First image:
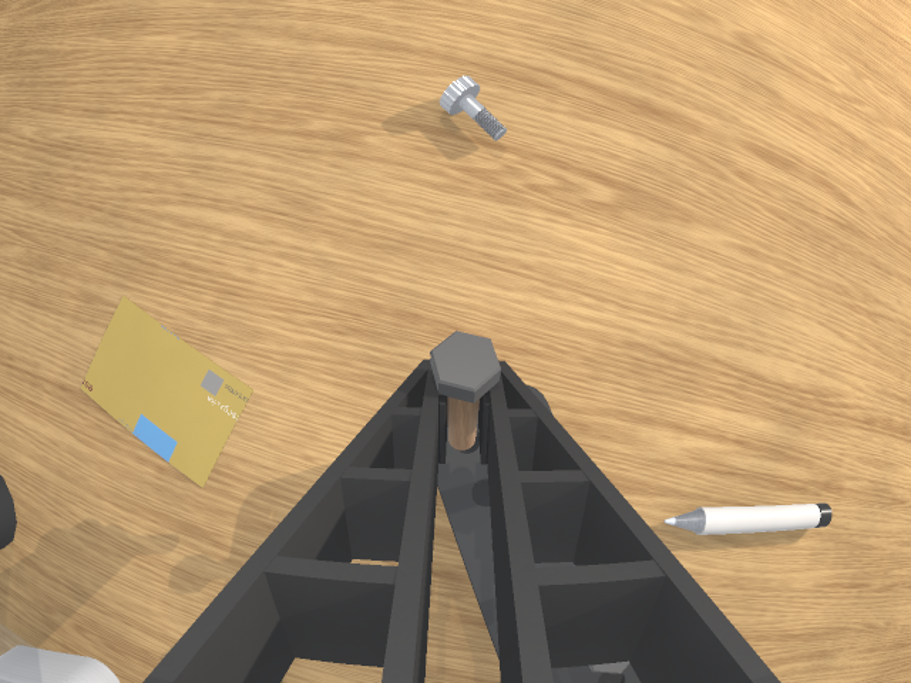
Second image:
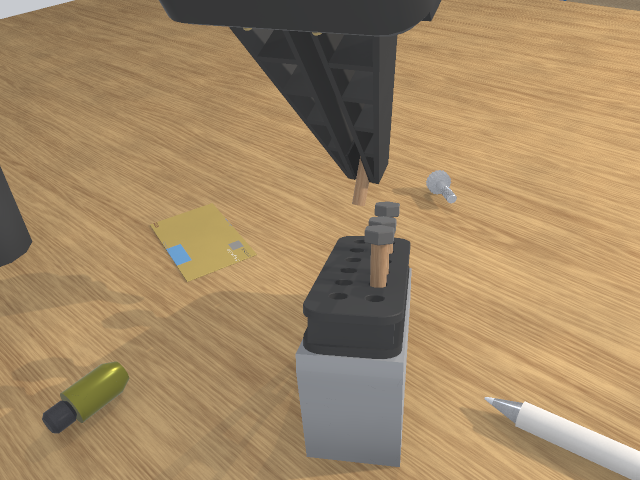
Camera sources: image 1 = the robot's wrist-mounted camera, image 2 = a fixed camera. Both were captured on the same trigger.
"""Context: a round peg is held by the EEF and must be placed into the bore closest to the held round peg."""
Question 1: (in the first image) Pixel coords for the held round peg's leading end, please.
[461, 437]

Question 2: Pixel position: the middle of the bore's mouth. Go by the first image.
[466, 440]

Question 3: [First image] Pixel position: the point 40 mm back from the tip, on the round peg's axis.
[464, 366]

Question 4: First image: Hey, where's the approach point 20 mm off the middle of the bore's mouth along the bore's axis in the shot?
[462, 426]

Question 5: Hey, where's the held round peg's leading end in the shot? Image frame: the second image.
[358, 204]

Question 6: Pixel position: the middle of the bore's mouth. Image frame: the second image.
[360, 241]

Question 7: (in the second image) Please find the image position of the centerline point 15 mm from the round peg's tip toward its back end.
[362, 179]

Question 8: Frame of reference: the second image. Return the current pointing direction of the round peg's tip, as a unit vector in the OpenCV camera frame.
[-0.16, 0.97, 0.15]

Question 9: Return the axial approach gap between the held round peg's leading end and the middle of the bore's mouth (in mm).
23.2 mm

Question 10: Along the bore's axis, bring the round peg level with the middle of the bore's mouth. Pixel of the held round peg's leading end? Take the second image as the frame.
[357, 243]

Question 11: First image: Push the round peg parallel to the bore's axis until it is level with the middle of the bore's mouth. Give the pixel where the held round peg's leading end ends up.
[467, 452]

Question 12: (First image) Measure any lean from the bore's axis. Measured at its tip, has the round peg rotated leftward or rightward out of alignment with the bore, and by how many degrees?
Leftward, 5°

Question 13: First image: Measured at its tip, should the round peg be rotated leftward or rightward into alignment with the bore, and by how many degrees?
Rightward, 5°

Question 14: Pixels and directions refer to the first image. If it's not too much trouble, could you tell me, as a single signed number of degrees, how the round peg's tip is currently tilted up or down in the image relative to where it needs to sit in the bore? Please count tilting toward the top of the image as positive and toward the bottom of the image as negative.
-10°

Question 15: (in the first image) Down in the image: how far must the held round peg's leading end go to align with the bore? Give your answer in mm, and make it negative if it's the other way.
-4.0

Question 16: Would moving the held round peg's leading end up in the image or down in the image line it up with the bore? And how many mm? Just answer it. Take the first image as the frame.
Up, 4.0 mm
